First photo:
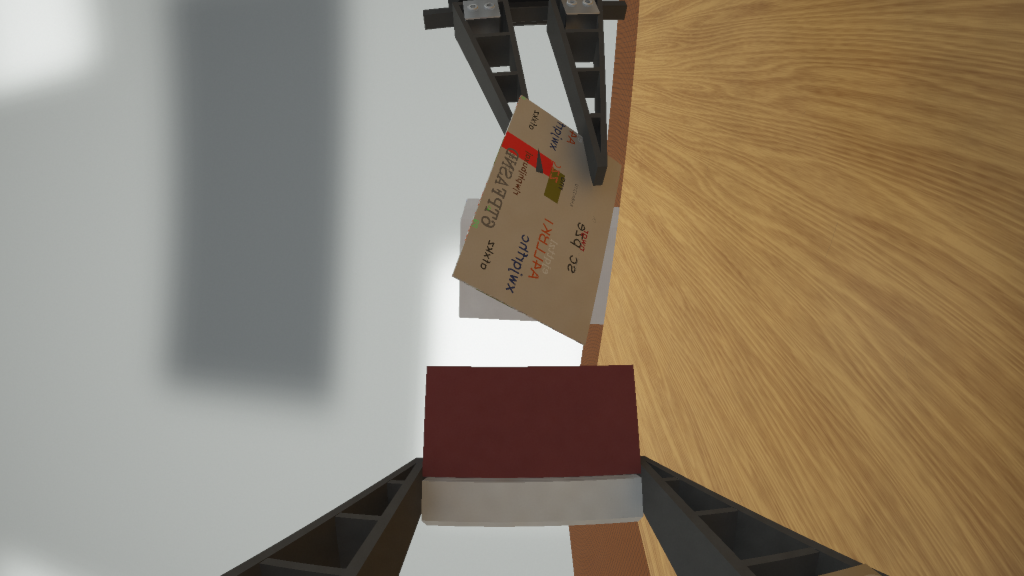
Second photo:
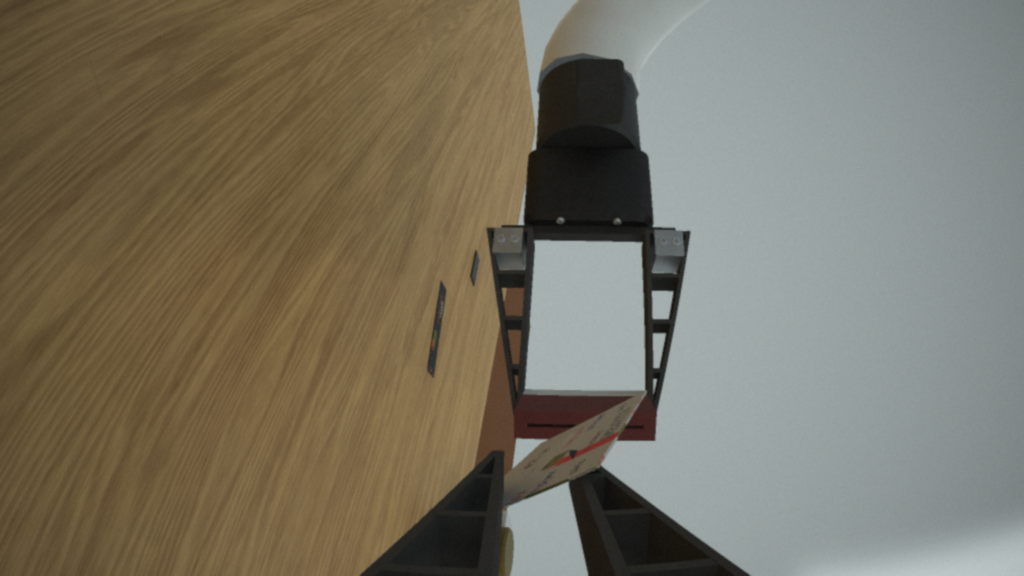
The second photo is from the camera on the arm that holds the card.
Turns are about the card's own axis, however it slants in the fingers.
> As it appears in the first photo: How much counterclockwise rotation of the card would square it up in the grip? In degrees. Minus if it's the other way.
31.9
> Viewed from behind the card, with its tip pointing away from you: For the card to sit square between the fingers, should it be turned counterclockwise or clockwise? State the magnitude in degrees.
clockwise, 31.9°
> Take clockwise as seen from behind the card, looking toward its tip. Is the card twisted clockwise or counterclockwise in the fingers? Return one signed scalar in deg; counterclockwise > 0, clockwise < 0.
31.9
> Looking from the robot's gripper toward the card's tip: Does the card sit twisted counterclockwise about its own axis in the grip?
yes
